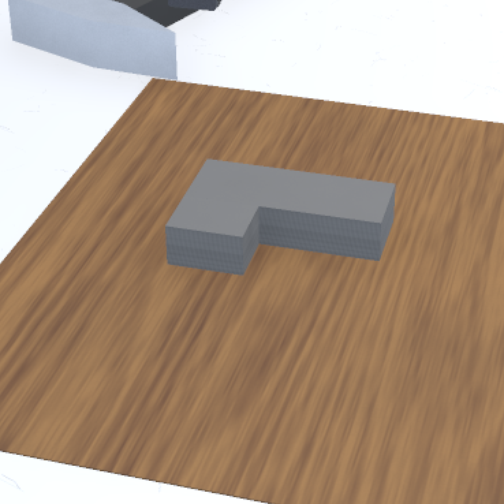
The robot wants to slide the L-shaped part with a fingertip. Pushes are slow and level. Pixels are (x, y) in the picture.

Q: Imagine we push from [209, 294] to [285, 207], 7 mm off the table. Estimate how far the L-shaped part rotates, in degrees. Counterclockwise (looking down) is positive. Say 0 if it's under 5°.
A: 0
